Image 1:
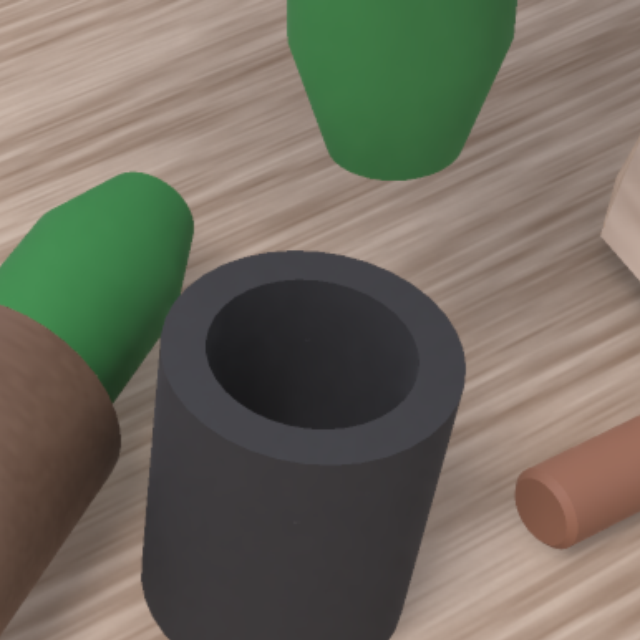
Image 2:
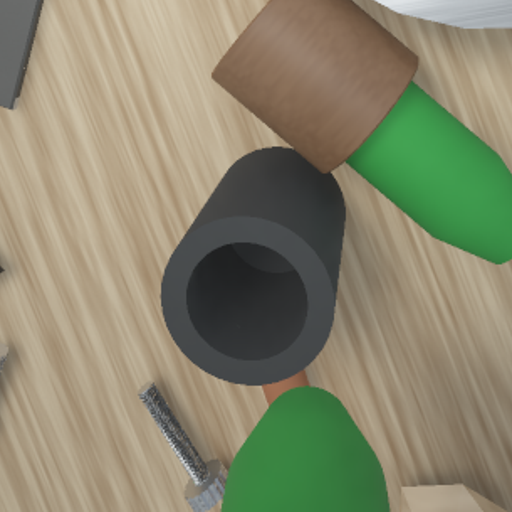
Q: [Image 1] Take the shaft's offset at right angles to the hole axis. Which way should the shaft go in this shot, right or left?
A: It should go left.
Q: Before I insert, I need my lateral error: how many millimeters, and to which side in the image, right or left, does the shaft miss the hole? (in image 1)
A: 4.8 mm, right
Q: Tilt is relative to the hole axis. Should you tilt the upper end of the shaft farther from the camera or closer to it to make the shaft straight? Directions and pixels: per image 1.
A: closer
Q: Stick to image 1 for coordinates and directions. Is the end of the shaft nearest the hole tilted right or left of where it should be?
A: right
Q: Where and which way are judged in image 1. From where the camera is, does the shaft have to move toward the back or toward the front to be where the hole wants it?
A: front
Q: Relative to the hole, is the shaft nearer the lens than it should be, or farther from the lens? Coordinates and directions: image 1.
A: Farther
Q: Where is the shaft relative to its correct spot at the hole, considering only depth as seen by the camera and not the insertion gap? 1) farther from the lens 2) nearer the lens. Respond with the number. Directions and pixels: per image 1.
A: 1
